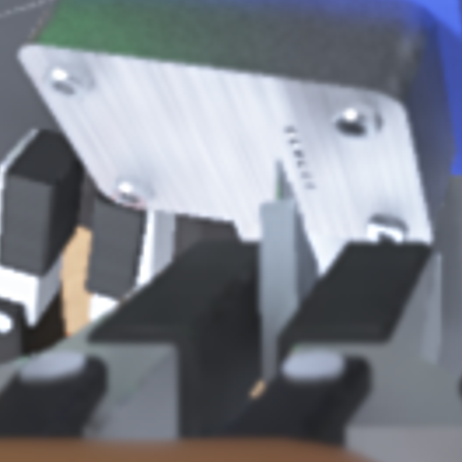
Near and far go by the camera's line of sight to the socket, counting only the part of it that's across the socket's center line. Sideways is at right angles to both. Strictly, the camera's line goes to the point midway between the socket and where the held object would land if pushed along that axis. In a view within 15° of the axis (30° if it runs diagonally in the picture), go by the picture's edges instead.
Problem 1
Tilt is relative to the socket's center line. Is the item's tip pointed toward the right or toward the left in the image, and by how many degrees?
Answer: Toward the left, 21°
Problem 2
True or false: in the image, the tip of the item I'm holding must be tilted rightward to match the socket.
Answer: True
